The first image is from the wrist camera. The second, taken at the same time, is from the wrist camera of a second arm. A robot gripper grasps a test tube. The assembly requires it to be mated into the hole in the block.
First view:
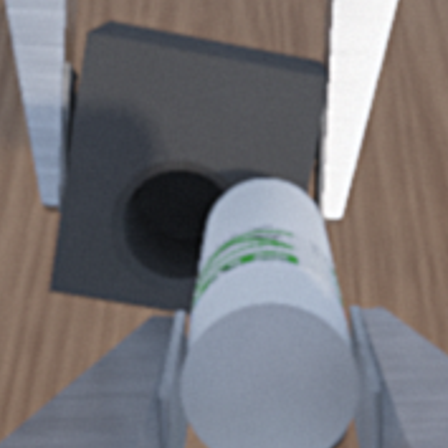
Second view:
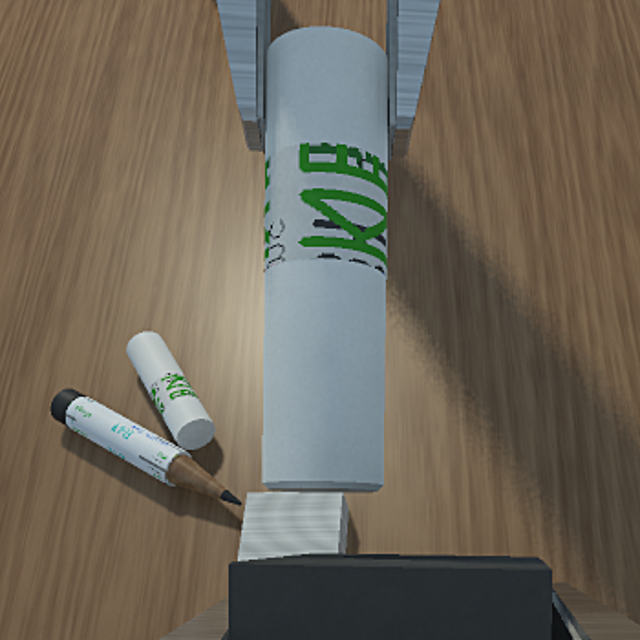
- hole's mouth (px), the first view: (179, 227)
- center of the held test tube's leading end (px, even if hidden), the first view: (265, 235)
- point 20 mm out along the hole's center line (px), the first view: (171, 256)
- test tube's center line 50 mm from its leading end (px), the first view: (268, 329)
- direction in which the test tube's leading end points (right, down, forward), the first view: [-0.05, -0.24, 0.97]
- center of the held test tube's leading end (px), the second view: (323, 490)
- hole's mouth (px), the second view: (415, 557)
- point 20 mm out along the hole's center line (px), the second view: (416, 439)
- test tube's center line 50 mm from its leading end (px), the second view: (326, 187)
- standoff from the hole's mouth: 11.0 mm
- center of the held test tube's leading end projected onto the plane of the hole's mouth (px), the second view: (322, 556)
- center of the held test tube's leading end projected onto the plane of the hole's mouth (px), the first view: (265, 220)
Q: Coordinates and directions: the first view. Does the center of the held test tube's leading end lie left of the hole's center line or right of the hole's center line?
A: right
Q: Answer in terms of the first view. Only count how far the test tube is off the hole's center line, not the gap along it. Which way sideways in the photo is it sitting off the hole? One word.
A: right
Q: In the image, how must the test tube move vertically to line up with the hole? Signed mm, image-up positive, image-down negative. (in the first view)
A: -1.2 mm
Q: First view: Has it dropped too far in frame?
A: No
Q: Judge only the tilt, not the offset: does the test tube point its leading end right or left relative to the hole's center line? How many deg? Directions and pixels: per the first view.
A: 0°
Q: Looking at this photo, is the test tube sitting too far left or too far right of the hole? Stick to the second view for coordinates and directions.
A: It's sitting too far left.
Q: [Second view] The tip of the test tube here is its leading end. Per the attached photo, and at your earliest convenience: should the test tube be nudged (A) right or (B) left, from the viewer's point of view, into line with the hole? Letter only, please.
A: A
